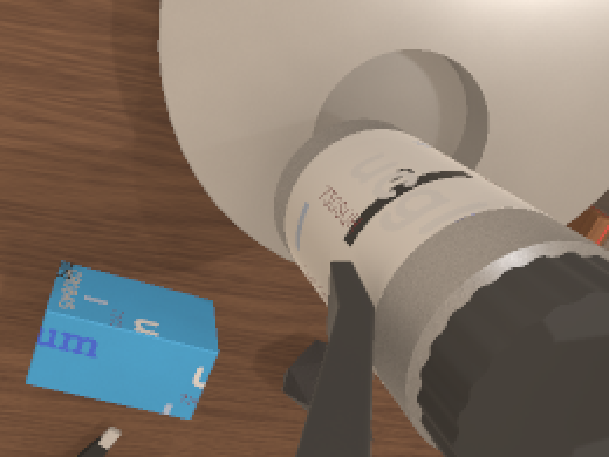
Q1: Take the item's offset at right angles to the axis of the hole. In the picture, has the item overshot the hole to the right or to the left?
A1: It has overshot to the left.
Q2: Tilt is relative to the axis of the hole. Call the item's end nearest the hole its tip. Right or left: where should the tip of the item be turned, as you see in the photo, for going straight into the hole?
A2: right
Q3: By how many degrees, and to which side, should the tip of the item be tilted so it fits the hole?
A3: 9.2° to the right
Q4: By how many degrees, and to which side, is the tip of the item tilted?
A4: 9.2° to the left
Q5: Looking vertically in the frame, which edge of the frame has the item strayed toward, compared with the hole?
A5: The bottom edge
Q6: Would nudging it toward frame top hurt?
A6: No
